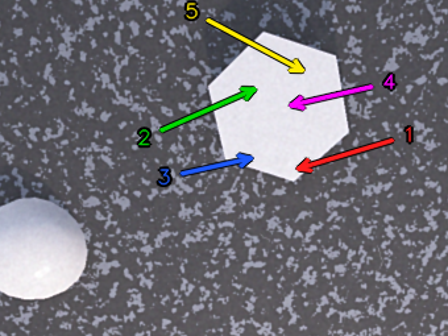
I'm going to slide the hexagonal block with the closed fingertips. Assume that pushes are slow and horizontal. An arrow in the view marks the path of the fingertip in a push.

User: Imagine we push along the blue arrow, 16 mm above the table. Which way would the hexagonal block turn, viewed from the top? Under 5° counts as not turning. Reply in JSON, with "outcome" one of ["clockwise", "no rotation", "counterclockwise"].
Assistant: {"outcome": "counterclockwise"}
